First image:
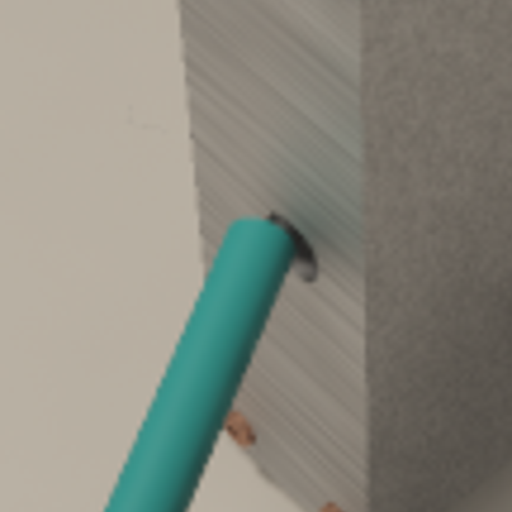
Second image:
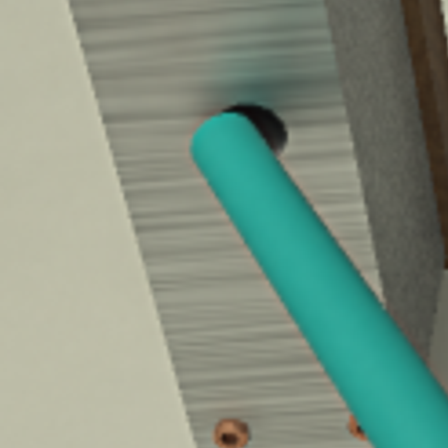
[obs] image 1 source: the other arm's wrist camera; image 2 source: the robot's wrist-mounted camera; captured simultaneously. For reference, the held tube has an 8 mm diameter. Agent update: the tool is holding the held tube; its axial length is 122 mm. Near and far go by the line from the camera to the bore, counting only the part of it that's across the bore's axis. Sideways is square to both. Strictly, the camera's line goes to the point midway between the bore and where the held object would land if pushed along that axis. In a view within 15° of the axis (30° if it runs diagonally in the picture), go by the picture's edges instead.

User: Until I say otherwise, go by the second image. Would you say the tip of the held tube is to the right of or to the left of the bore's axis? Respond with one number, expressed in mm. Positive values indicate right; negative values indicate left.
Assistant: -3
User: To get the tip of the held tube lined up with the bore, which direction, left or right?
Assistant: Right
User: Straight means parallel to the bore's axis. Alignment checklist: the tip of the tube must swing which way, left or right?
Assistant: right
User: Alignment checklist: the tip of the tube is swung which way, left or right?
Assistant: left
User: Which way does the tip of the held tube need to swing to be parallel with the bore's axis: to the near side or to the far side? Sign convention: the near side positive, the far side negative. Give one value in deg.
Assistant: 16
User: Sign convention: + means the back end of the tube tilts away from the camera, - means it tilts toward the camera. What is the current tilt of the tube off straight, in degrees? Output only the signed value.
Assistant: -16
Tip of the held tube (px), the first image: (261, 241)
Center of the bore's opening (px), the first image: (292, 248)
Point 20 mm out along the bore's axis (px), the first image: (153, 346)
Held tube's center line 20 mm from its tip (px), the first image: (201, 382)
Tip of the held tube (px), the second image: (223, 143)
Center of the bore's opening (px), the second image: (250, 134)
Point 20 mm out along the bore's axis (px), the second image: (210, 237)
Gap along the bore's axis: 2 mm
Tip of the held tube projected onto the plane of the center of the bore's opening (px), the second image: (228, 132)
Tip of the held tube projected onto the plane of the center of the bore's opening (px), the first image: (276, 231)
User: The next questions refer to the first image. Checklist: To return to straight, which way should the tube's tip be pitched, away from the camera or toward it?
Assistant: The tip should be pitched 18° toward the camera.
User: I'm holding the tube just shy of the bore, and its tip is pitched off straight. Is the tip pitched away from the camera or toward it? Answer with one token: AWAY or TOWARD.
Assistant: AWAY
